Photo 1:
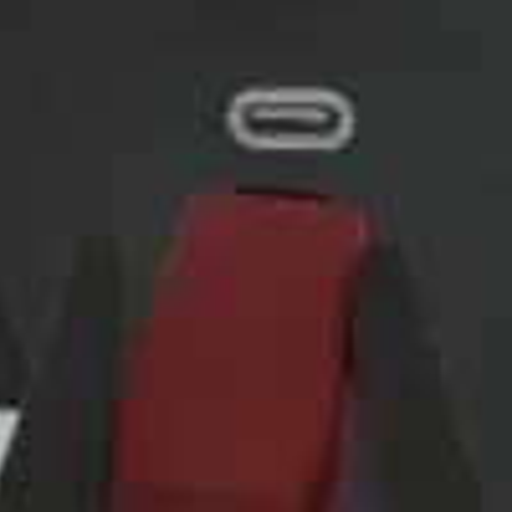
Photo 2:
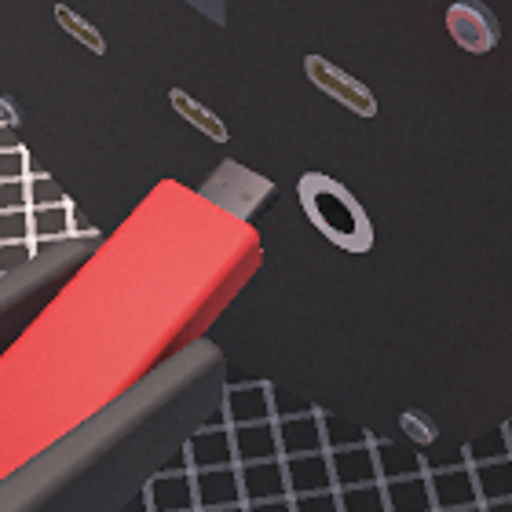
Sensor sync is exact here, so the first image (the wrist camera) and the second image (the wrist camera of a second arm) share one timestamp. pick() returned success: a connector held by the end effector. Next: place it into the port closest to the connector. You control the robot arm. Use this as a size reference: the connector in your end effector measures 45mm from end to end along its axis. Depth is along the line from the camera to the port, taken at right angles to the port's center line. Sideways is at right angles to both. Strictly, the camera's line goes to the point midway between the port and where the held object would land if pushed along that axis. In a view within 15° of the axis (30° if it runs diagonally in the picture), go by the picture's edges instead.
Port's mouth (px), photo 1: (291, 119)
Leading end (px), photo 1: (282, 204)
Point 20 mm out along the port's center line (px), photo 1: (298, 245)
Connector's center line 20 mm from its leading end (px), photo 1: (255, 323)
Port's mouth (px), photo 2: (340, 85)
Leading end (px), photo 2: (252, 174)
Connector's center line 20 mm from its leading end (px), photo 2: (140, 303)
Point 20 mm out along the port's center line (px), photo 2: (220, 182)
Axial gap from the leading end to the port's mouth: 16 mm
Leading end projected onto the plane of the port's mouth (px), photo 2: (347, 97)
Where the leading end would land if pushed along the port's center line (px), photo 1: (278, 106)
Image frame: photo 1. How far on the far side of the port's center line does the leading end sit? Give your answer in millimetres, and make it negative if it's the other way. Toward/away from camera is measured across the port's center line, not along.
-1
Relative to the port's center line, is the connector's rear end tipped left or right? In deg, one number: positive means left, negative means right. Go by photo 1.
6.4
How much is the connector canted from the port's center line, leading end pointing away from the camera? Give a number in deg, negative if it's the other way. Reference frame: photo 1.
7.5
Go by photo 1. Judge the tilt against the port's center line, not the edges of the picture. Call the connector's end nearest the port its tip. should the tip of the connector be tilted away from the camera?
no
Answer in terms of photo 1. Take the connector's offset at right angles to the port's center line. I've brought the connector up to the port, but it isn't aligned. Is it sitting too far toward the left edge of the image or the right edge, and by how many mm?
The left edge, 1 mm
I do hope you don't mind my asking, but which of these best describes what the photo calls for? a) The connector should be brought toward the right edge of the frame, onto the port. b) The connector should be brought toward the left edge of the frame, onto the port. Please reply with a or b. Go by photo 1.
a
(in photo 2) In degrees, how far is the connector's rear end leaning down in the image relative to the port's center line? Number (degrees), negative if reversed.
9.4
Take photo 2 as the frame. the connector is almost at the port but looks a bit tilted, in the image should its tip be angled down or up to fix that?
its tip should be angled down.
